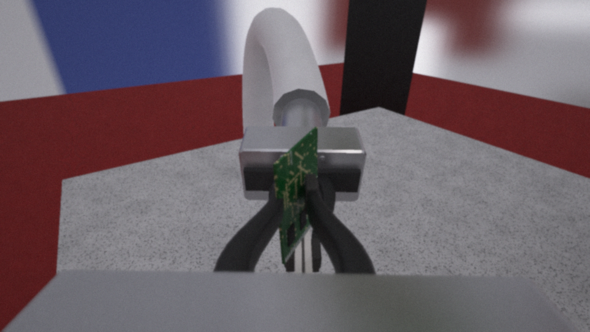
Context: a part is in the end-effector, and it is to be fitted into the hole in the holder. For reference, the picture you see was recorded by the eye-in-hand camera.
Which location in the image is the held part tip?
[300, 239]
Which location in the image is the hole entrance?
[303, 252]
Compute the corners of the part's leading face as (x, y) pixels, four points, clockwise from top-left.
[314, 218], [316, 218], [284, 264], [282, 263]
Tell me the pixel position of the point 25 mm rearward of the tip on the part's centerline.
[299, 208]
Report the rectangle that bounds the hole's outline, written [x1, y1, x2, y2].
[301, 230, 305, 279]
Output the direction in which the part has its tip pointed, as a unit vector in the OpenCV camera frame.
[0.03, 0.84, 0.55]
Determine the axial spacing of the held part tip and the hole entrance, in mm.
14.6
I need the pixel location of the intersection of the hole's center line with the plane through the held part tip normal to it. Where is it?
[303, 235]
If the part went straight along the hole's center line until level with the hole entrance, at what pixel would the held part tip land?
[300, 256]
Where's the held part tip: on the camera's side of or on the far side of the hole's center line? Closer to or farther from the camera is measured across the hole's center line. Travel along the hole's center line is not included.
Camera's side
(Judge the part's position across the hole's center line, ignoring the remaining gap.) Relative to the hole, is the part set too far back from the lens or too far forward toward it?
Too far forward toward the lens, 3.8 mm.
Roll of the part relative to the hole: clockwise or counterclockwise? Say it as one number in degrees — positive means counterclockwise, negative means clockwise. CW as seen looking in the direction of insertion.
-29
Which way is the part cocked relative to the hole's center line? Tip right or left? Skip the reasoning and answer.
Right
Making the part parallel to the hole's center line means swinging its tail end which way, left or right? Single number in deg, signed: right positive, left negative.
2
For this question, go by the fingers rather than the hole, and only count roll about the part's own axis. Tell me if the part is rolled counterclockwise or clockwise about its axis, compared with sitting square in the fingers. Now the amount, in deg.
29 deg clockwise
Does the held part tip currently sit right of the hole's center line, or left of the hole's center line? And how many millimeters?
1.7 mm left
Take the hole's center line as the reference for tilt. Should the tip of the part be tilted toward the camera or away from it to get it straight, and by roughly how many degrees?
Toward the camera, 4°
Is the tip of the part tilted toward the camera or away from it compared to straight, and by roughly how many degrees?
Away from the camera, 4°
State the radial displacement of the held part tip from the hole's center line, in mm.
4.2
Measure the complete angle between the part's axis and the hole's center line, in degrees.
5
